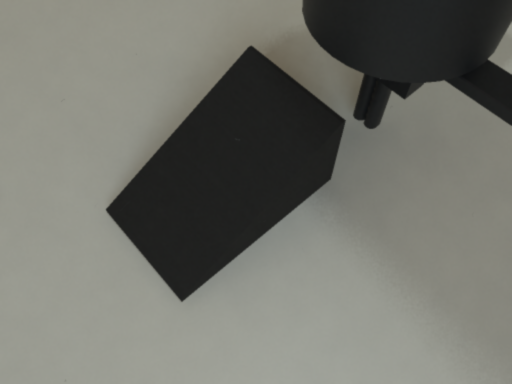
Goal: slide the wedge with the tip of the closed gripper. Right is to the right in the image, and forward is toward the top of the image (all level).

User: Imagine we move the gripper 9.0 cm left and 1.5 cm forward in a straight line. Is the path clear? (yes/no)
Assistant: no
